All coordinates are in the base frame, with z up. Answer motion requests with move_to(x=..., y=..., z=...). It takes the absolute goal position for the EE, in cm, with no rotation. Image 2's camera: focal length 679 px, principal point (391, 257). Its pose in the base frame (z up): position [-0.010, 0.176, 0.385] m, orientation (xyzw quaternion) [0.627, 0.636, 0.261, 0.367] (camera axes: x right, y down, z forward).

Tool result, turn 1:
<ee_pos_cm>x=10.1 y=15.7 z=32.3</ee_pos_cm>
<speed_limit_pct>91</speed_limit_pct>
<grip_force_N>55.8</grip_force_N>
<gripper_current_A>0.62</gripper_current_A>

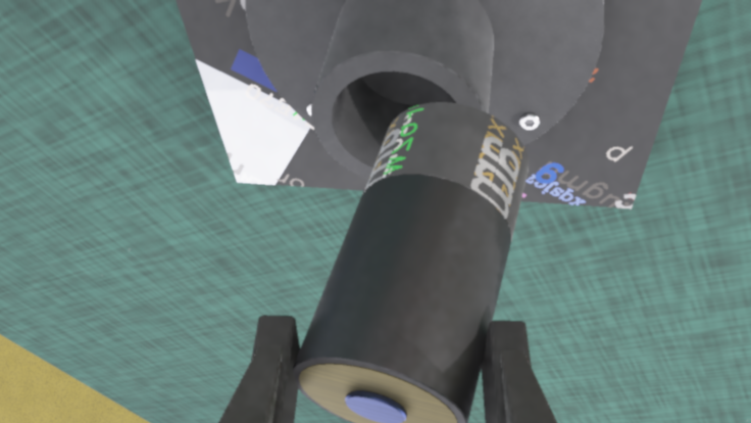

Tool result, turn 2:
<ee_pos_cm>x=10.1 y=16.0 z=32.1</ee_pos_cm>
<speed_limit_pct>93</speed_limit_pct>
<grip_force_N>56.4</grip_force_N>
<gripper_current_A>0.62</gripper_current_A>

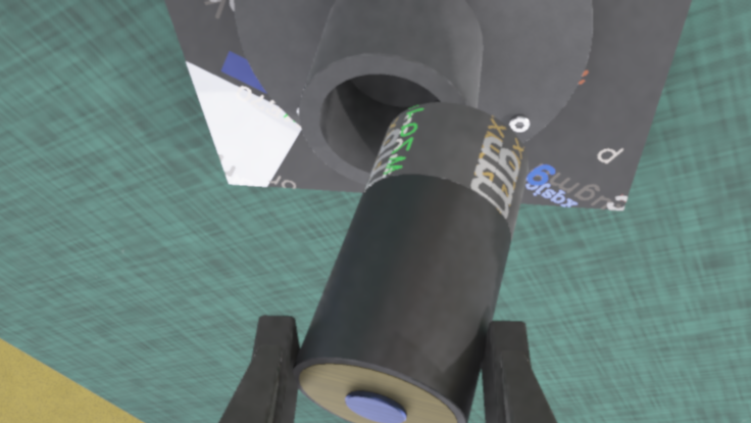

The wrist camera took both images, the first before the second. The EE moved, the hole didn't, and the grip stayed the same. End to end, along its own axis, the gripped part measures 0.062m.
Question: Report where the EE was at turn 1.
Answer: x=10.1 y=15.7 z=32.3
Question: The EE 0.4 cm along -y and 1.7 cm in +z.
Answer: move_to(x=10.1, y=15.6, z=33.8)
